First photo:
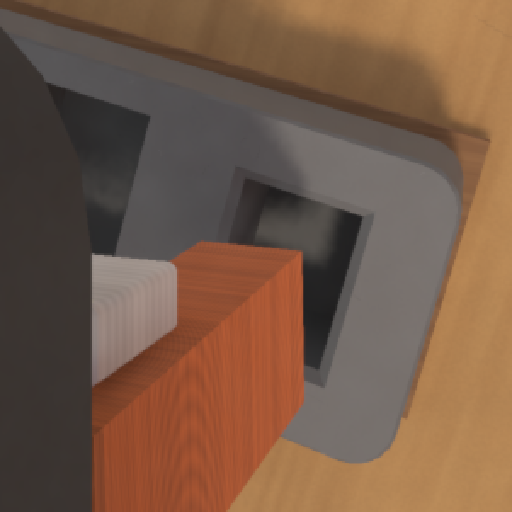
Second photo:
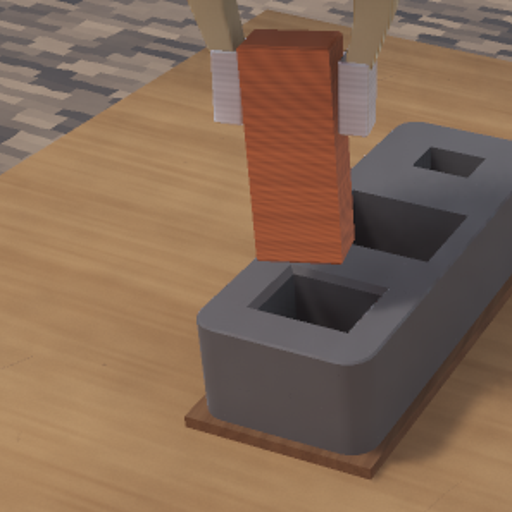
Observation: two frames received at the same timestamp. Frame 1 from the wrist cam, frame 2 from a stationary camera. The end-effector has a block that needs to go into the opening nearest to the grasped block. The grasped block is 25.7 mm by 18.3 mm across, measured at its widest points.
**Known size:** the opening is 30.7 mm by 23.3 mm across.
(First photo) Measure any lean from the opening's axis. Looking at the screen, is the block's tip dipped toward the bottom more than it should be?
No

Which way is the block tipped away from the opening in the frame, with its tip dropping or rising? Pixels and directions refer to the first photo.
rising

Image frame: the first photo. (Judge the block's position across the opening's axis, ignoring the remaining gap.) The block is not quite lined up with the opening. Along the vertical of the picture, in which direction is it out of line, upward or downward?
Downward

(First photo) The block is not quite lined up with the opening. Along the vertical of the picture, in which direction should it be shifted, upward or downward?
Upward

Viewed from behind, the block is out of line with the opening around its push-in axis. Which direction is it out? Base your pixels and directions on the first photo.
Counterclockwise

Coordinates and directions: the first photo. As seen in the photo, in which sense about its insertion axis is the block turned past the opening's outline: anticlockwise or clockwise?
anticlockwise

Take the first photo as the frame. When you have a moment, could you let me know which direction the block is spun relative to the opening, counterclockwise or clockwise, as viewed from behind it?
Counterclockwise

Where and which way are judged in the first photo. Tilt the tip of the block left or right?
Left

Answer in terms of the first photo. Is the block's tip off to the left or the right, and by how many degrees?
The right, 7°

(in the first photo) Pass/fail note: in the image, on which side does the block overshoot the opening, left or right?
Left
